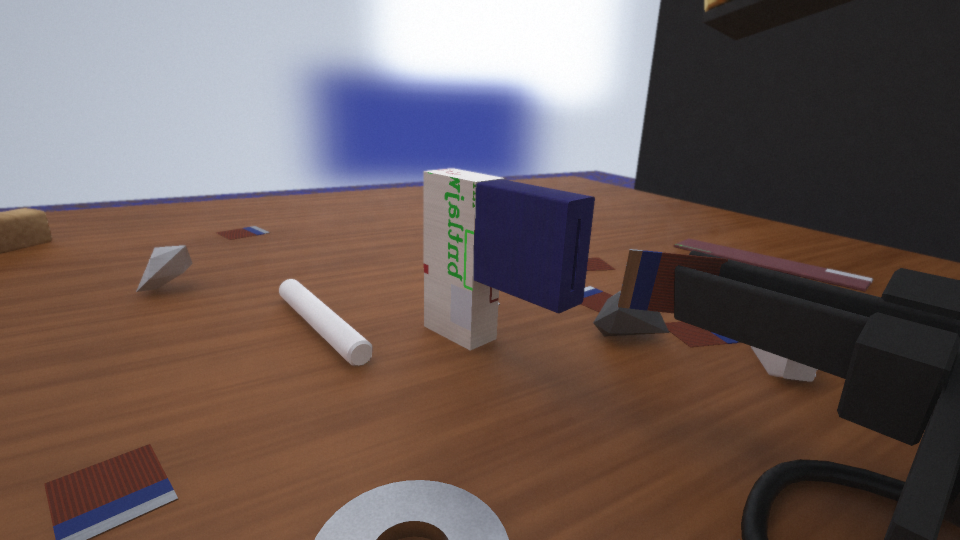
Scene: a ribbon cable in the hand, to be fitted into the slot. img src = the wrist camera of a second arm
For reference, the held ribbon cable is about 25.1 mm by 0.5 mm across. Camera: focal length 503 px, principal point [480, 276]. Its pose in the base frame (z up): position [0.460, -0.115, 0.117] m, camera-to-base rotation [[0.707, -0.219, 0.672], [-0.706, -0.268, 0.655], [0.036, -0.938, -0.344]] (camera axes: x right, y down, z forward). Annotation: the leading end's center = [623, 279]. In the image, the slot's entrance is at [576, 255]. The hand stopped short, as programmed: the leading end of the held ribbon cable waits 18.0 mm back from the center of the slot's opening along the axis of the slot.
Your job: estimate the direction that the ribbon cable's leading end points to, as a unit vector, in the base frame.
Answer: [-0.56, 0.83, 0.01]
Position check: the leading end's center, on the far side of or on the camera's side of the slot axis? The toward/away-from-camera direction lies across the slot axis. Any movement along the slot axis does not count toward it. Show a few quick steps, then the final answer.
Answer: Leading end at [623, 279], slot at [576, 255]
Gap along the axis ≈ 18.0 mm
Pushed straight in, it lands at [578, 265]
Its miss has a component of 5.2 px away from the camera
Scale that way ≈ 1.48 px/mm
Offset = 5.2 / 1.48 = 3.5 mm
Answer: far side
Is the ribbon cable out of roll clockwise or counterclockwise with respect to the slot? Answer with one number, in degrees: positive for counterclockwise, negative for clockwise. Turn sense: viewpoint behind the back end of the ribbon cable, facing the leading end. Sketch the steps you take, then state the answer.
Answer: Across its leading end, its midline runs from [617, 305] to [629, 250]
Matched to the slot, that would run from [618, 312] to [628, 245]
So it's rolled about 20° counterclockwise
Answer: 20
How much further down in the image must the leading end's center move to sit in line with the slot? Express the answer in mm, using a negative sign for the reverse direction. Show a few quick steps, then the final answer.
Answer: Leading end at [623, 279], slot at [576, 255]
Gap along the axis ≈ 18.0 mm
Pushed straight in, it lands at [578, 265]
Its miss has a component of 8.8 px down in the image
Scale that way ≈ 2.82 px/mm
Offset = 8.8 / 2.82 = 3.1 mm
Answer: -3.1
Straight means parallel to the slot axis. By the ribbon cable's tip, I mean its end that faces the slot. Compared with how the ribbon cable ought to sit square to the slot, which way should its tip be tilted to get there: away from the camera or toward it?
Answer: Away from the camera
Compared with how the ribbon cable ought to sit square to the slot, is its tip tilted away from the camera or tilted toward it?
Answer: Toward it
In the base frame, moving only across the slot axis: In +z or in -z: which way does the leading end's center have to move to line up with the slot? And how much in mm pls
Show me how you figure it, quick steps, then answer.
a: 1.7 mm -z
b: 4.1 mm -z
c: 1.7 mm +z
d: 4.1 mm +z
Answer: Move down in the image ≈ -3.1 mm, along [-0.35, 0.00, -0.94]
Move away from the camera ≈ -3.5 mm, along [0.94, 0.00, -0.35]
z: -3.1 × -0.94 + -3.5 × -0.35 = 4.1 mm
Answer: d
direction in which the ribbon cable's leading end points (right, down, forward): [-0.98, -0.11, 0.17]
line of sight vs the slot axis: 59 deg
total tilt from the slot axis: 34 deg
